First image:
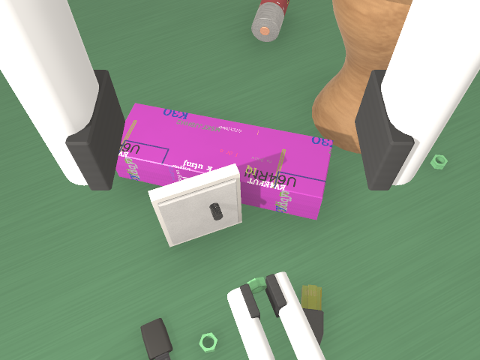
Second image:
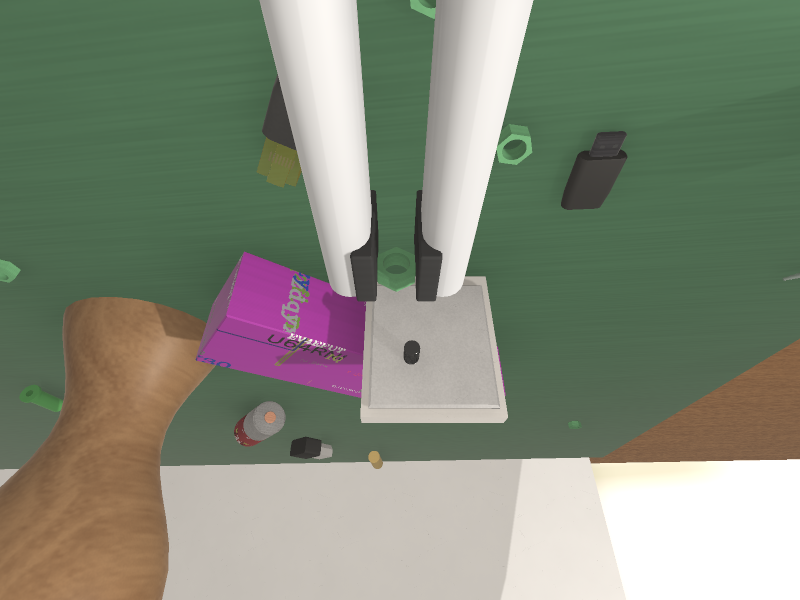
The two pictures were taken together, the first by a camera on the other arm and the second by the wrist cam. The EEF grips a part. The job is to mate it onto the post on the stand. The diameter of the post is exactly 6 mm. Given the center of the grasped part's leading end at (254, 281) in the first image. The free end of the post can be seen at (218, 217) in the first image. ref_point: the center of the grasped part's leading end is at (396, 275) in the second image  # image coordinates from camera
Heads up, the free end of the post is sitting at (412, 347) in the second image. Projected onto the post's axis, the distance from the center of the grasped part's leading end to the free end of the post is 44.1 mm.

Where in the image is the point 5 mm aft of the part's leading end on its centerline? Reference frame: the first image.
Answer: (258, 289)
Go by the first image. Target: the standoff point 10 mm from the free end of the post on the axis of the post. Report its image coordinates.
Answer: (224, 232)
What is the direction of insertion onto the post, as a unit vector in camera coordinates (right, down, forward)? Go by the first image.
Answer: [-0.35, -0.78, 0.52]
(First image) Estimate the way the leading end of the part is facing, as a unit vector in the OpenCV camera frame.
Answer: [-0.34, -0.79, 0.51]
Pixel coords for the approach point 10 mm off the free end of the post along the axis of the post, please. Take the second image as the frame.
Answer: (413, 334)
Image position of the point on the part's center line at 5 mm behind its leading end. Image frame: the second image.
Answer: (396, 263)
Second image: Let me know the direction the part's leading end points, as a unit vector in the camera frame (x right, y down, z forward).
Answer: [-0.01, 0.56, 0.83]
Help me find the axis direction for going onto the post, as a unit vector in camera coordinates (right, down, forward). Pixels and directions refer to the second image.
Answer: [0.00, 0.56, 0.83]
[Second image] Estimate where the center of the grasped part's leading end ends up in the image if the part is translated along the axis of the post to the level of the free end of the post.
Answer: (395, 348)
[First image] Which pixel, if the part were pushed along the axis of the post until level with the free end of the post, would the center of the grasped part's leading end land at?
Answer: (227, 214)
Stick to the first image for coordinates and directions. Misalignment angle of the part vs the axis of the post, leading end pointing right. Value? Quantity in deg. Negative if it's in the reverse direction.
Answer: 0.4
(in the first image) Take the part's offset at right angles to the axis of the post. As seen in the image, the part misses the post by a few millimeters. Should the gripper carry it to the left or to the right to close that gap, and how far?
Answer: To the left, 5.9 mm
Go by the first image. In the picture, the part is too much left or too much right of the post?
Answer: Too much right
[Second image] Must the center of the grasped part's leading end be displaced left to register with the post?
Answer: no
